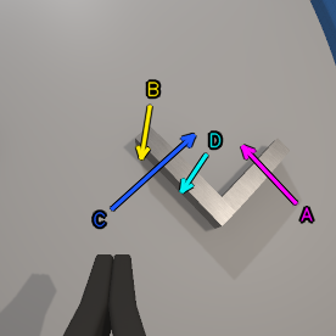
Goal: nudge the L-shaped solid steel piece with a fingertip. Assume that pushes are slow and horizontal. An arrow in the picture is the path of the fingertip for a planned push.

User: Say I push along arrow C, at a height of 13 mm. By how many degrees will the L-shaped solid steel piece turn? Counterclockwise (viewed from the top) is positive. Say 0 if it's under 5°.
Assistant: -35
